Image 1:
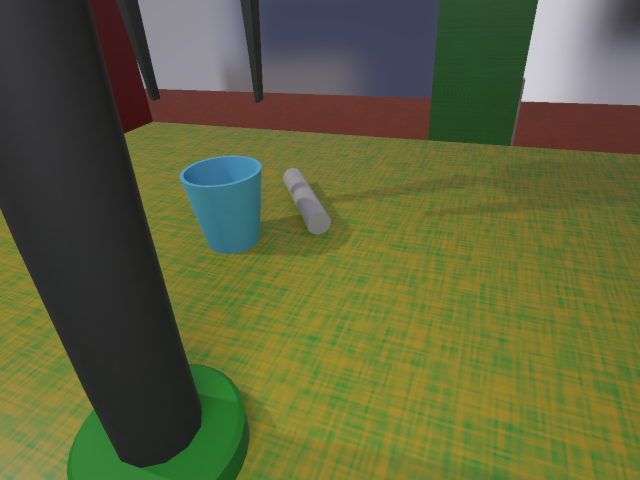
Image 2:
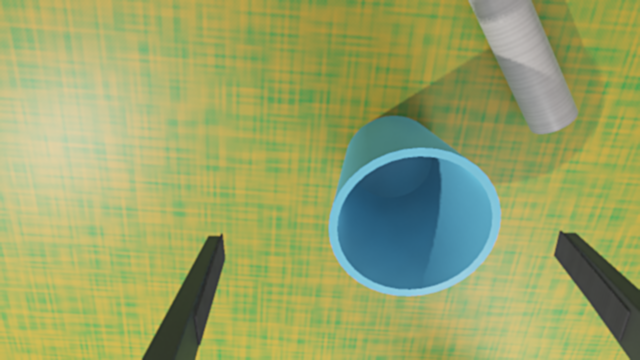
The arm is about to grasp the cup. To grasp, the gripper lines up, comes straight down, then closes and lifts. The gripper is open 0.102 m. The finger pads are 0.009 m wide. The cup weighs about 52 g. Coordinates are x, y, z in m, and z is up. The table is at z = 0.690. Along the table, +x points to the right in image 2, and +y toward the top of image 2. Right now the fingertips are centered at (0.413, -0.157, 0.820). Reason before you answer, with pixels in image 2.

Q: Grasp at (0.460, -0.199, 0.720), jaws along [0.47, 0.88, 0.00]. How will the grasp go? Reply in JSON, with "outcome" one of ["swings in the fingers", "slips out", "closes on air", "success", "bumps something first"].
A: Open fingertips: (397, 277) and (508, 127)
Their height above the table: 0.030 m
Way in: clear.
The fingers overlap it by 0.045 m from their tips.
They meet a corner or a slope.
That's too steep for friction to hold.
Answer: {"outcome": "slips out"}
